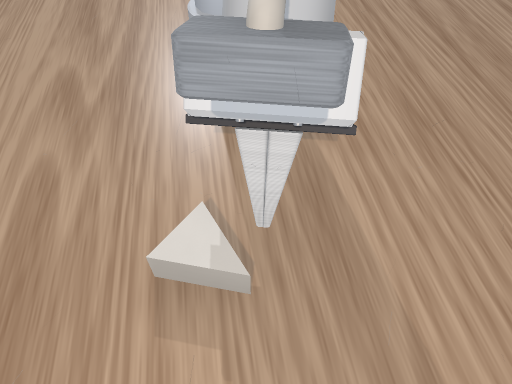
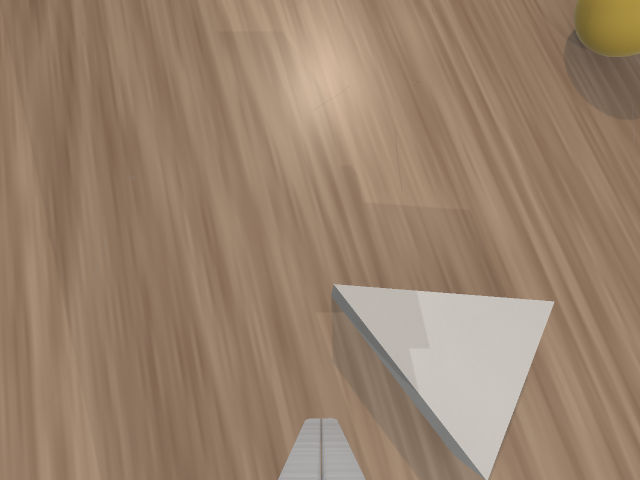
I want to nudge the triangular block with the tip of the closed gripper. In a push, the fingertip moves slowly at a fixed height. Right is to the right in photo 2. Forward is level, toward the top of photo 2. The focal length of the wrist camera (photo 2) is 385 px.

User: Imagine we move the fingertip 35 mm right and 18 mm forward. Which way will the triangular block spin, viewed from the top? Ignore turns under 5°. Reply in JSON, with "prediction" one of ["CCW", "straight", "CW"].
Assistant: {"prediction": "straight"}

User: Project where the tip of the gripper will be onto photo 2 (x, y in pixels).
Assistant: [438, 359]

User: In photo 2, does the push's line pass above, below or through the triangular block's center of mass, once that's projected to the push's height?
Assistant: Through it
